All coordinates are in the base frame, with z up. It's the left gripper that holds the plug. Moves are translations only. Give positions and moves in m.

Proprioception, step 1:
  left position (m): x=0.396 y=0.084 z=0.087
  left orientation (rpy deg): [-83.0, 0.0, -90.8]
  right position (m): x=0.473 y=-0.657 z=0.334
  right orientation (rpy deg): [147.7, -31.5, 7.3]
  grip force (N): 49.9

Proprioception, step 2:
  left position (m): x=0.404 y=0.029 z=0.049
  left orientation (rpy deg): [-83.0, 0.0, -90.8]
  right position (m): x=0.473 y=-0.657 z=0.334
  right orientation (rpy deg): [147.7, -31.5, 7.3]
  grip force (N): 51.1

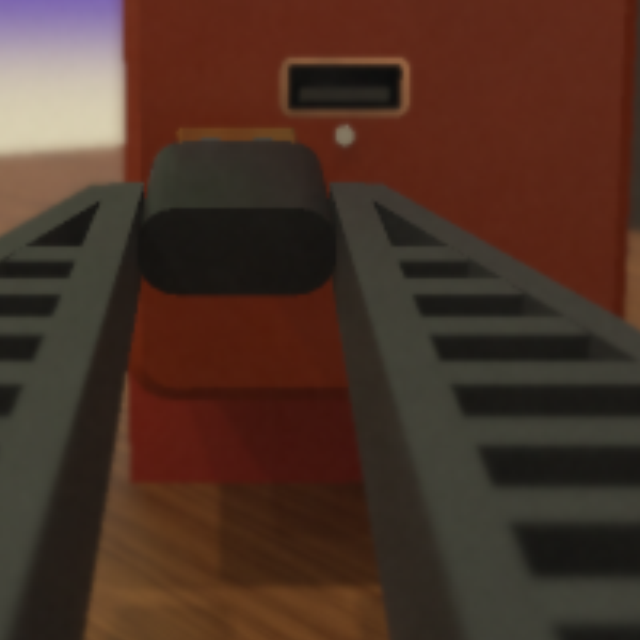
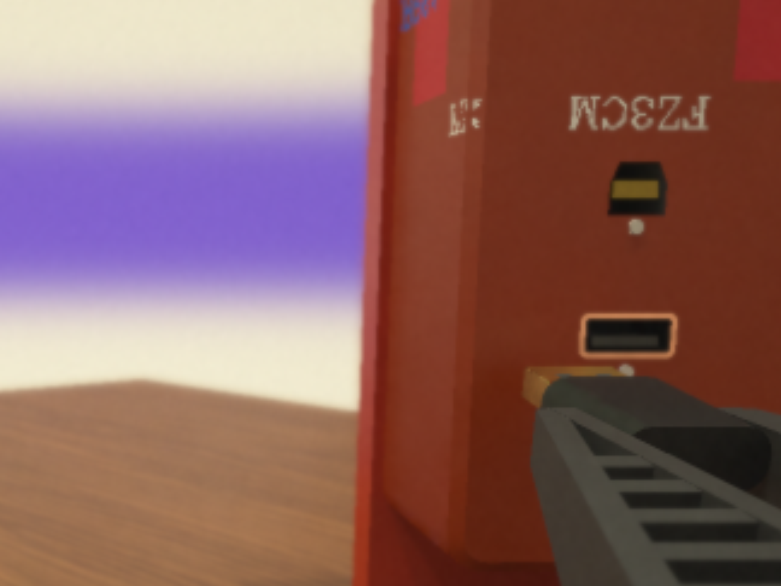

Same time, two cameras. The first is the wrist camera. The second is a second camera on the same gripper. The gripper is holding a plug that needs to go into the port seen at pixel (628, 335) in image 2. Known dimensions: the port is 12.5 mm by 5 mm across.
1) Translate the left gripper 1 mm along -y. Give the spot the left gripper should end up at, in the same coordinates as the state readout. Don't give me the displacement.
x=0.404 y=0.028 z=0.049
